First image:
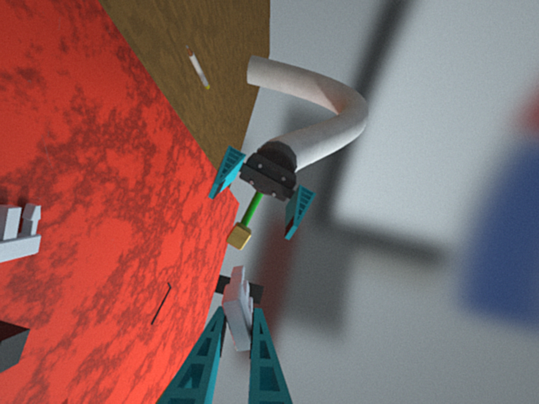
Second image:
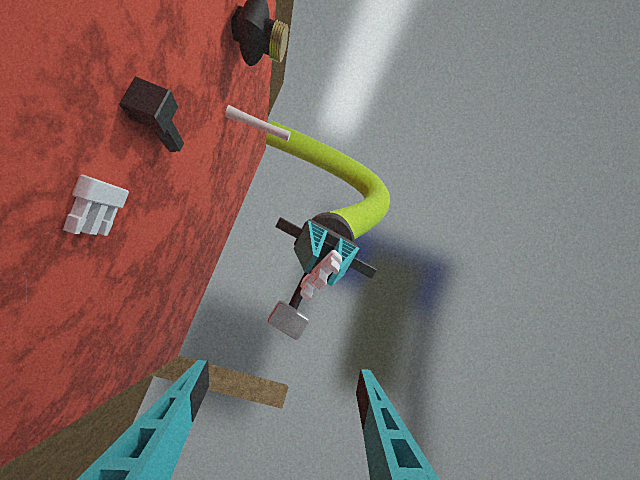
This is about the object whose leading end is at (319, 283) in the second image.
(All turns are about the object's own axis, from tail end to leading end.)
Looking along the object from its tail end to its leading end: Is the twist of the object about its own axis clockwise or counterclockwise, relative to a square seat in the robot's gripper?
Counterclockwise

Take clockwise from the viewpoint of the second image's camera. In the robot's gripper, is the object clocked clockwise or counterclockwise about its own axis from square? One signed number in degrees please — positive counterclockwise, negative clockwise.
-15.9

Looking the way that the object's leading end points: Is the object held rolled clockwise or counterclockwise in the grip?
Counterclockwise
